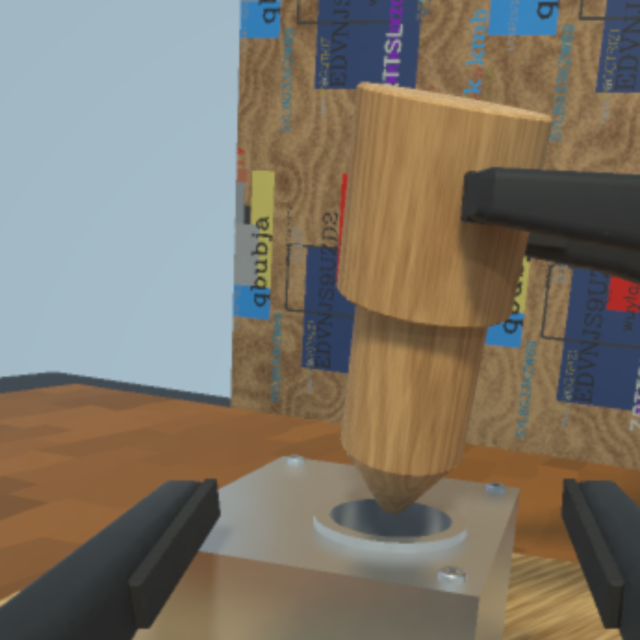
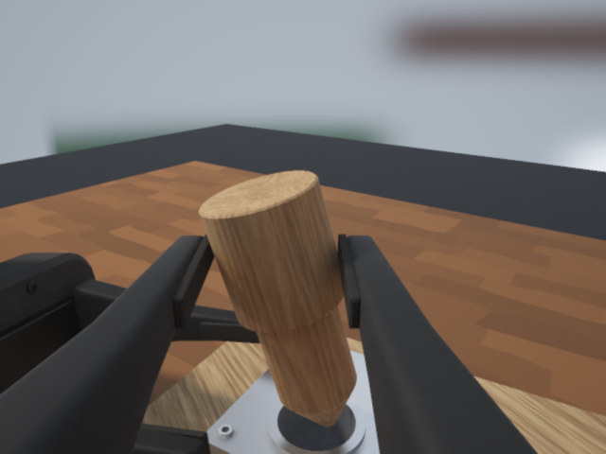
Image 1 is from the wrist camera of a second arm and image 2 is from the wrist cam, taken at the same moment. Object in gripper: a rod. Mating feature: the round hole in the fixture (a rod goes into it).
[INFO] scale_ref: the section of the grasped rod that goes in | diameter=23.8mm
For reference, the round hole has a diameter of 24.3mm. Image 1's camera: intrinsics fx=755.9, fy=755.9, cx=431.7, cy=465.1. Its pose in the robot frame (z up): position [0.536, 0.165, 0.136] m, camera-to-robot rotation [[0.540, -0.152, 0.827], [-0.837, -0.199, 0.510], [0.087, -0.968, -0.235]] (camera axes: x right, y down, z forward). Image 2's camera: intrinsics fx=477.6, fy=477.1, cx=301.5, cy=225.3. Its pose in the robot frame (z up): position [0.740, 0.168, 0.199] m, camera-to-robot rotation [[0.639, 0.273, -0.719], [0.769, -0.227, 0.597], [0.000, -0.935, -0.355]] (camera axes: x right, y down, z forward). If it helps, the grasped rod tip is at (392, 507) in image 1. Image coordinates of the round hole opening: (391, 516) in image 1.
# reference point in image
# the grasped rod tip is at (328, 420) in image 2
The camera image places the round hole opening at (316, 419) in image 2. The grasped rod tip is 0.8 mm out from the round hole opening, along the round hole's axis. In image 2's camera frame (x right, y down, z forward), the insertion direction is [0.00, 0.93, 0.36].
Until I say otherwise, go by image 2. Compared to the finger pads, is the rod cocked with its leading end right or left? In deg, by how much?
15° right
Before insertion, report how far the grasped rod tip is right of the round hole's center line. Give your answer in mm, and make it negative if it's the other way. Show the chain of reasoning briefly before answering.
Leading end at (328, 420), round hole at (316, 419)
Gap along the axis ≈ 0.8 mm
Pushed straight in, it lands at (328, 422)
Its miss has a component of 12.4 px right
Scale that way ≈ 3.26 px/mm
Offset = 12.4 / 3.26 = 3.8 mm
Answer: 3.8
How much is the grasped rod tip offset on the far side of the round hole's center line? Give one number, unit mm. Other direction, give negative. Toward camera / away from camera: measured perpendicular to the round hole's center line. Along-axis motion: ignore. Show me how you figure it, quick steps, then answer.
Image 2: leading end at (328, 420), round hole at (316, 419)
Image 1: leading end at (392, 507), round hole at (391, 516)
Let g be the gap along the axis, d the offset away from image 2's camera, and s the offset to the right in image 2
s ≈ 3.8 mm
In image 2 it looks -0.1 mm out along the axis: 0.73 g + 0.68 d - 0.01 s = -0.1
In image 1 it looks 0.1 mm across the axis (right is positive): -0.98 d - 0.22 s = 0.1
Solving: g = 0.8 mm, d = -1.0 mm
Answer: -1.0
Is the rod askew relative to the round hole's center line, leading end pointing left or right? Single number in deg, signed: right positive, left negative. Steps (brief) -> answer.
Leading end at (328, 420)
50 mm back along its center line: (284, 278)
If it were straight, that would be at (332, 273)
The difference has a component of 47.6 px left
At about 3.71 px/mm, that's 47.6 / 3.71 = 12.8 mm
Its top leans asin(12.8 / 50) = 15° that way, so its leading end points right
Answer: 15
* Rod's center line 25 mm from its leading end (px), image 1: (410, 394)
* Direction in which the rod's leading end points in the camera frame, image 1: [-0.16, 0.87, 0.46]
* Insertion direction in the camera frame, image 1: [-0.09, 0.97, 0.24]
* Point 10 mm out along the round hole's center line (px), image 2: (316, 393)
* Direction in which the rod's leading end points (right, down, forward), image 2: [0.26, 0.90, 0.34]
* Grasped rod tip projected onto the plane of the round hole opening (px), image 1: (392, 510)
